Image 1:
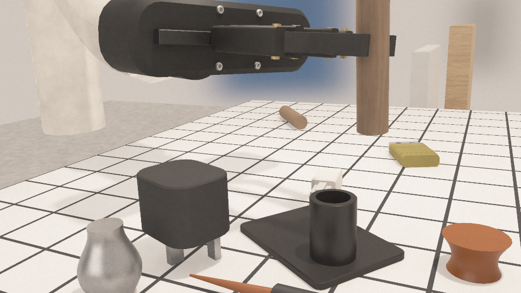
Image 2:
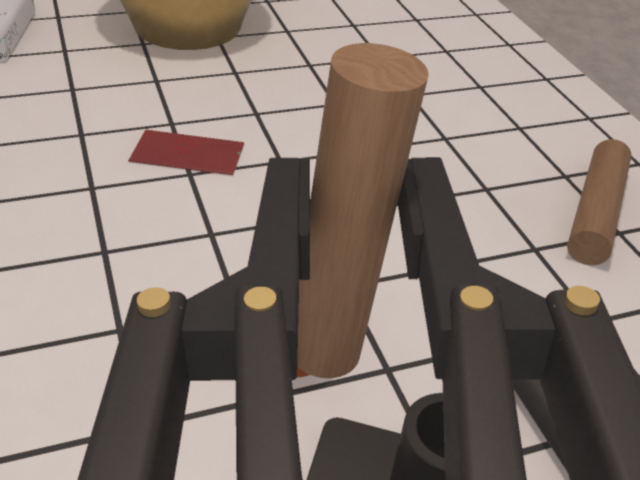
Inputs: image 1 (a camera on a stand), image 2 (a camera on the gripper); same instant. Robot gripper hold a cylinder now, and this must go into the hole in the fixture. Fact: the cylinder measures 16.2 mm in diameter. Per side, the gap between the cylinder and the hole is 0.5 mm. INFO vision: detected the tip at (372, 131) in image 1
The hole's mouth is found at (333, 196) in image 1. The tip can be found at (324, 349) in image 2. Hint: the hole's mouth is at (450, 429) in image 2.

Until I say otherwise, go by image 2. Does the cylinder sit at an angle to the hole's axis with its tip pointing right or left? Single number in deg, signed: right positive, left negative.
-3

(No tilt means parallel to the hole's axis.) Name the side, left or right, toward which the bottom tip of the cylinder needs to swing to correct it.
right

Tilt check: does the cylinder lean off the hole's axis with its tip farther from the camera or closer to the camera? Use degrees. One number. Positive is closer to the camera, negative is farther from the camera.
1
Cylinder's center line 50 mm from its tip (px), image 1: (372, 33)
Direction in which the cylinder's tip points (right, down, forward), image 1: [0.07, 0.96, 0.28]
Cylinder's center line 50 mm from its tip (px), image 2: (360, 167)
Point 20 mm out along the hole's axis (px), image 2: (466, 378)
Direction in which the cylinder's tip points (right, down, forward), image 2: [-0.13, 0.75, 0.65]
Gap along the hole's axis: 27.0 mm
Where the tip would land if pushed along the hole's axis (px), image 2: (316, 421)
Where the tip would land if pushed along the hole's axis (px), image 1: (371, 179)

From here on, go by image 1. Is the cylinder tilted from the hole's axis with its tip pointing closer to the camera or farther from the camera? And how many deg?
Farther, 3°

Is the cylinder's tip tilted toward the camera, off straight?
No.
